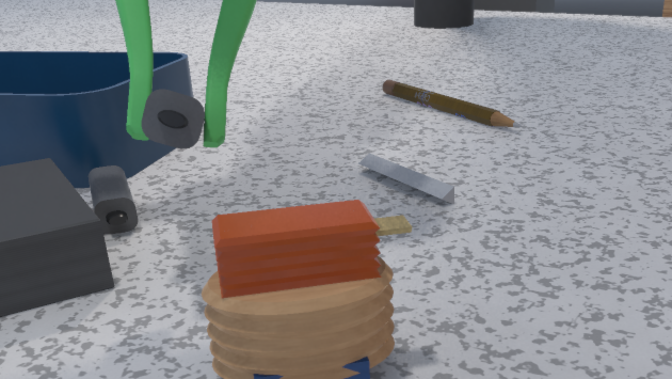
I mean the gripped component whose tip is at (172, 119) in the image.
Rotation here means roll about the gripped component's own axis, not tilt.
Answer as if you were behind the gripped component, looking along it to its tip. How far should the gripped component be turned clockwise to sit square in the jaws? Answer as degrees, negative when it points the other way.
10
